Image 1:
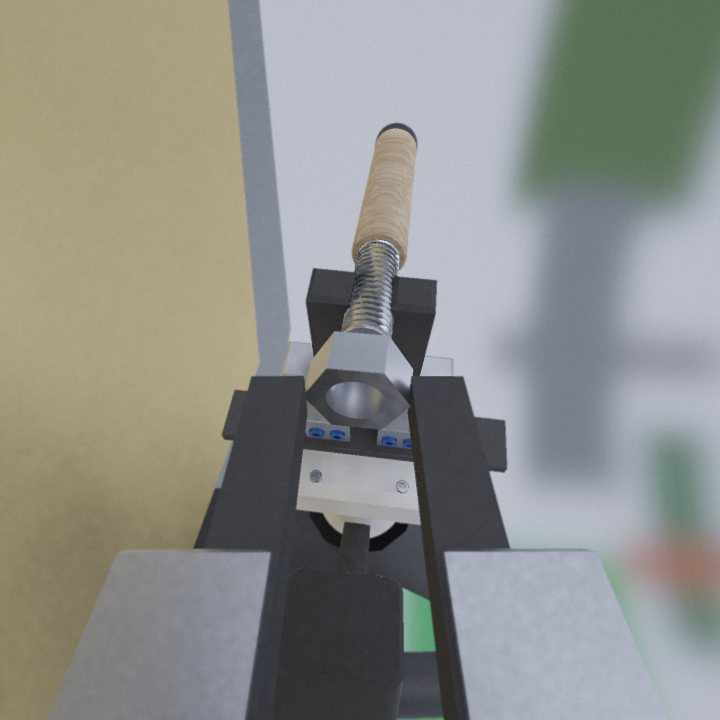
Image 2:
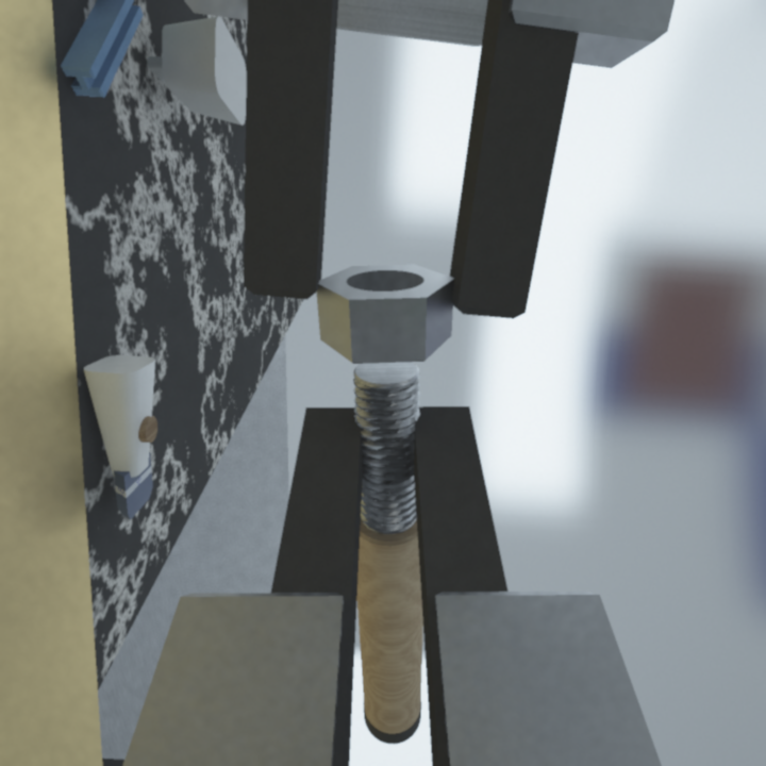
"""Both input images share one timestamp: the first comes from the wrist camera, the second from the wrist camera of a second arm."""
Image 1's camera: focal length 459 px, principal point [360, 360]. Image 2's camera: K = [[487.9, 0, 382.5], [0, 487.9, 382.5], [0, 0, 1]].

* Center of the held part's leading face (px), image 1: [362, 363]
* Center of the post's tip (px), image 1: [364, 344]
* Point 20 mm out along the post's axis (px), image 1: [353, 418]
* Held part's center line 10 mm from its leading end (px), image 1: [356, 400]
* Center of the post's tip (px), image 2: [386, 369]
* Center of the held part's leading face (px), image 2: [386, 339]
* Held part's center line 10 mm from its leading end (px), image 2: [385, 281]
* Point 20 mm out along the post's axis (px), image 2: [384, 253]
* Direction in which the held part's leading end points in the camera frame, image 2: [0.02, 0.89, 0.46]
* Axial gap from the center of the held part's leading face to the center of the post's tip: 5.7 mm
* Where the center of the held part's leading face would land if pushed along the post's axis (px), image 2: [386, 369]
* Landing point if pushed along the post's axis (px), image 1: [364, 344]
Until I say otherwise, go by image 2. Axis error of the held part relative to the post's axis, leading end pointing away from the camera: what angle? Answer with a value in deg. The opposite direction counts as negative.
0
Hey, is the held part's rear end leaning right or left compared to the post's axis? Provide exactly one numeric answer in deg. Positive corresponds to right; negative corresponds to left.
0
